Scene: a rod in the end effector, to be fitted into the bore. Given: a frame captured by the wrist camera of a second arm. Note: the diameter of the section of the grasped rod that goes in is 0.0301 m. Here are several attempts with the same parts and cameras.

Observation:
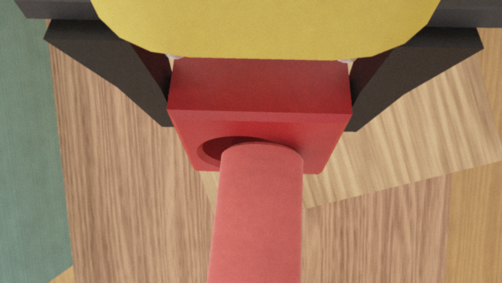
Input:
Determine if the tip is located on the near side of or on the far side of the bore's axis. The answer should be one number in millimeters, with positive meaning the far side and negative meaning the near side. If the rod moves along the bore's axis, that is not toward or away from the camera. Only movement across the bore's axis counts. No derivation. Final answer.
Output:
-2
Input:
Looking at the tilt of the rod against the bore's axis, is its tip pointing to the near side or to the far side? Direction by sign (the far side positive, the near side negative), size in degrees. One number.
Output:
-1
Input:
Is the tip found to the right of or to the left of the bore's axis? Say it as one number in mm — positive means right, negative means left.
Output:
+8
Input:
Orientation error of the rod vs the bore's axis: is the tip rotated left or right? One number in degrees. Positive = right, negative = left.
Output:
+3

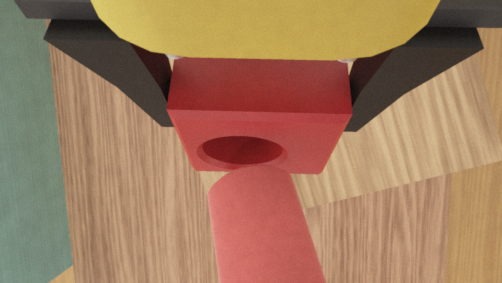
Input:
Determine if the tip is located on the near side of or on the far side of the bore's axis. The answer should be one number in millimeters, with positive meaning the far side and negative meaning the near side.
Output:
-5
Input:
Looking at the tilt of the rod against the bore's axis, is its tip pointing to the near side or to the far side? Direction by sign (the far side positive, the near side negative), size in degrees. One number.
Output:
+15
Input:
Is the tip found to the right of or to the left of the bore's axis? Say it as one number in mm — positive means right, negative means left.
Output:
+3
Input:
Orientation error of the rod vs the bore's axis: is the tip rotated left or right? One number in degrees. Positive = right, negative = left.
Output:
-13

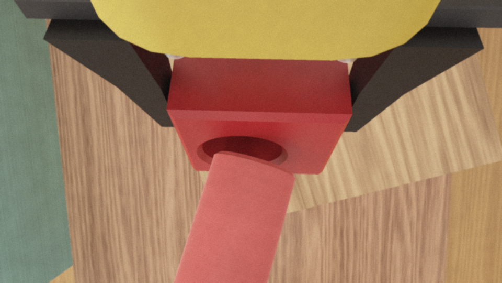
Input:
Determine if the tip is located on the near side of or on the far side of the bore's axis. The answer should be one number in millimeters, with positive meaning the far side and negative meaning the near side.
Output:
-5
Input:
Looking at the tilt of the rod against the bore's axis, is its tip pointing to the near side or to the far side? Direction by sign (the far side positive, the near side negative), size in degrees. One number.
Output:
-13
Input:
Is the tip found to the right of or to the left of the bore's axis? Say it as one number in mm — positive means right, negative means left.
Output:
+5
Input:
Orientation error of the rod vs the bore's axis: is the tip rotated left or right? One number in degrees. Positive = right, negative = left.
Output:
+14

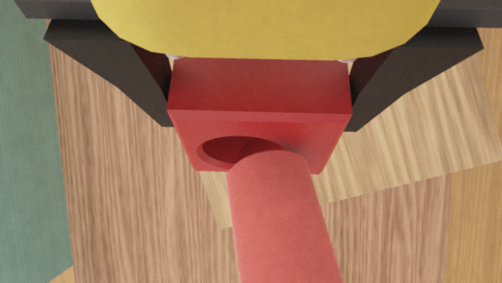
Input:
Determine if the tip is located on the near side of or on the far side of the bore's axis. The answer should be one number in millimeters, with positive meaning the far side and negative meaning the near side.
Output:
-2
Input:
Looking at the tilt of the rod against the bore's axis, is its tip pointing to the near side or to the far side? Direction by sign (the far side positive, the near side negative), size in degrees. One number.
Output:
+12
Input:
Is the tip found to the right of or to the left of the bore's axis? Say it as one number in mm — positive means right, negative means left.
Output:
+9
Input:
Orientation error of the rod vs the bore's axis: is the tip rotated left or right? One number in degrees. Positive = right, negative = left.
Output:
-11

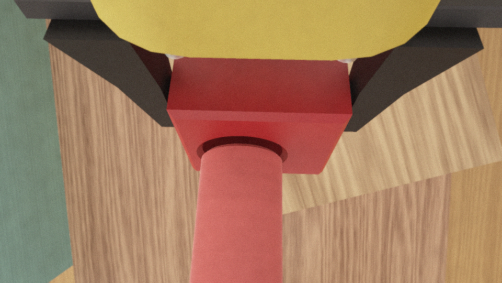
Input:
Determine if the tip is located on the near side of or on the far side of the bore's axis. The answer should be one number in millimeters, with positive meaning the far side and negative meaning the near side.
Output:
0
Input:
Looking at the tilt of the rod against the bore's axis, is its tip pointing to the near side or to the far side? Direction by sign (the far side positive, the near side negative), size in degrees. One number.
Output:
0
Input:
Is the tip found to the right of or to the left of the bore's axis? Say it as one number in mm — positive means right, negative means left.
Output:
0
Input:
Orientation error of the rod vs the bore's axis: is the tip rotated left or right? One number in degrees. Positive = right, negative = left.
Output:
0

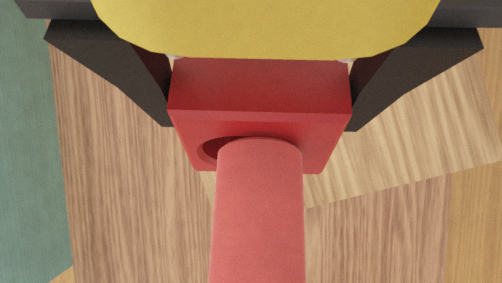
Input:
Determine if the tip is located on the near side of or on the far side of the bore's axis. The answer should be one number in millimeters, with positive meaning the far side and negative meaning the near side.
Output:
-6
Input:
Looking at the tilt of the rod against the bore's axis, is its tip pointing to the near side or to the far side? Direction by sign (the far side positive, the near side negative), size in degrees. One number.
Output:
0
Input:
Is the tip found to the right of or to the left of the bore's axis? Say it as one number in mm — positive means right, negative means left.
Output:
+7
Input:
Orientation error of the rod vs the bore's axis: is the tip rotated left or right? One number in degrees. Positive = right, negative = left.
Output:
0

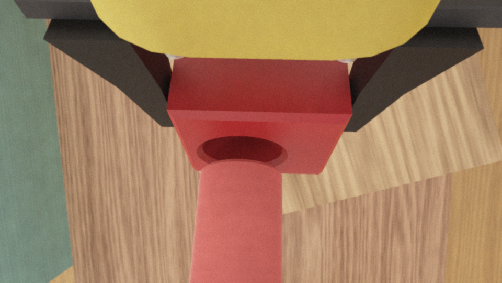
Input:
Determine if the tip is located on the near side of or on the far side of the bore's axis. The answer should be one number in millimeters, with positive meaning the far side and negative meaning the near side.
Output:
0
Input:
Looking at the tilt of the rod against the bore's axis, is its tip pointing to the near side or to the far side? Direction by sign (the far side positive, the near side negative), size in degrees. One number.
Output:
0
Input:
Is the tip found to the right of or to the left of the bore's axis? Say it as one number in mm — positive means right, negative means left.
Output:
0
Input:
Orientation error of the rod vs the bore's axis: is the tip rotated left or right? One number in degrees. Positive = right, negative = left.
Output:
0

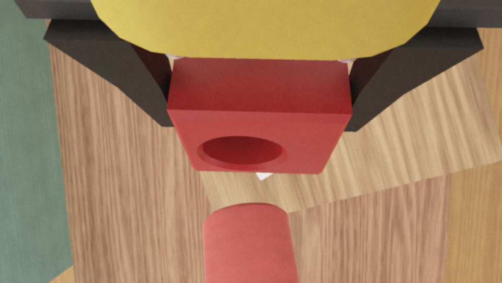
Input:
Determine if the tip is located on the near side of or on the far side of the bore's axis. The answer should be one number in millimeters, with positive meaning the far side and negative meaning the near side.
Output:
+2
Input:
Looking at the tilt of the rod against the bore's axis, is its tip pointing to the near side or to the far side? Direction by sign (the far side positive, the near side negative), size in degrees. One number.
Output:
+8
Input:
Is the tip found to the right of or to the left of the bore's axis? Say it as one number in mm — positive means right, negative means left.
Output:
+2
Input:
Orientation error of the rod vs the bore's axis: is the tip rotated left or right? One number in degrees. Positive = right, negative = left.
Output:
-8
